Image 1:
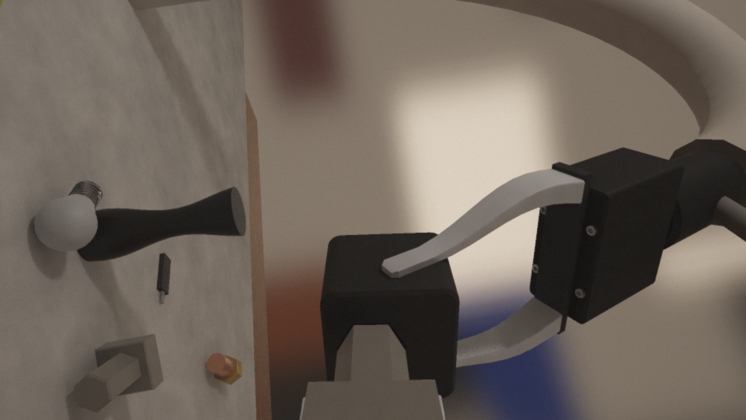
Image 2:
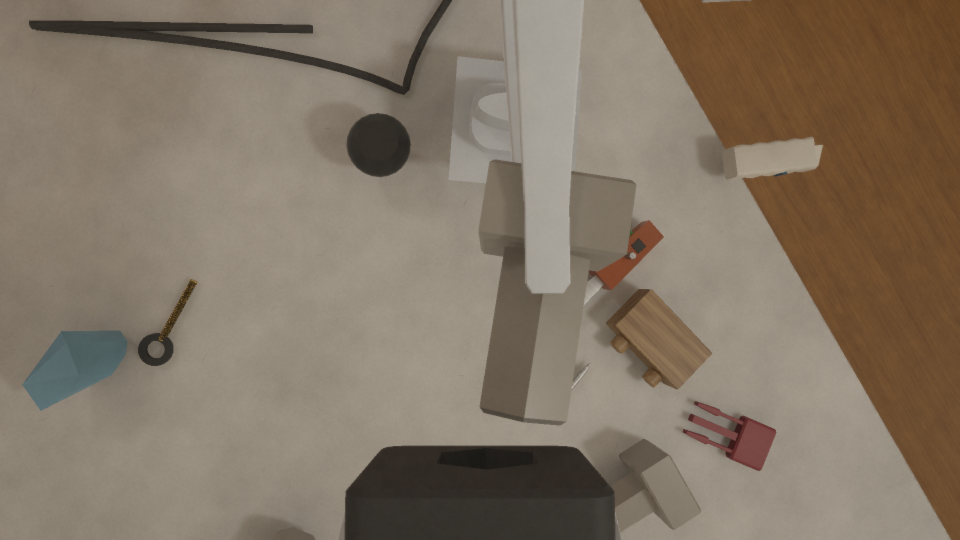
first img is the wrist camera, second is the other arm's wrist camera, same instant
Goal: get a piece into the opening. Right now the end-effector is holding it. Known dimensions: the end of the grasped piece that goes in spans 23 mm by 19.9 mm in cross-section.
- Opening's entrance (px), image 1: (371, 348)
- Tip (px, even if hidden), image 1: (371, 349)
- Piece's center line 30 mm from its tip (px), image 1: (372, 409)
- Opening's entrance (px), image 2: (486, 457)
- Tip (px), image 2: (521, 416)
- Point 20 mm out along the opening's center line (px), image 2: (486, 371)
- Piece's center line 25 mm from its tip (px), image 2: (537, 310)
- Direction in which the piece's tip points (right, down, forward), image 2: [-0.16, 0.98, -0.09]
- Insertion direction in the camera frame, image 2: [0.00, 1.00, -0.10]
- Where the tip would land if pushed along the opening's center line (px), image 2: (521, 457)
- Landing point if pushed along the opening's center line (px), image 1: (371, 330)
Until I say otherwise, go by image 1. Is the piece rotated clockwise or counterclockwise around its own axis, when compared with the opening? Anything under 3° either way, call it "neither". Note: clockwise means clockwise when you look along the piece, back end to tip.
neither
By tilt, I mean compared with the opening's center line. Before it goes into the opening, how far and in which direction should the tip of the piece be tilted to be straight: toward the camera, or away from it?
9.1° toward the camera
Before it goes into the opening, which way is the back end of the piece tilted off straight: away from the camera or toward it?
The back end is tilted 9.1° toward the camera.
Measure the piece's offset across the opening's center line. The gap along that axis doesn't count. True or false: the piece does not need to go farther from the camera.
False
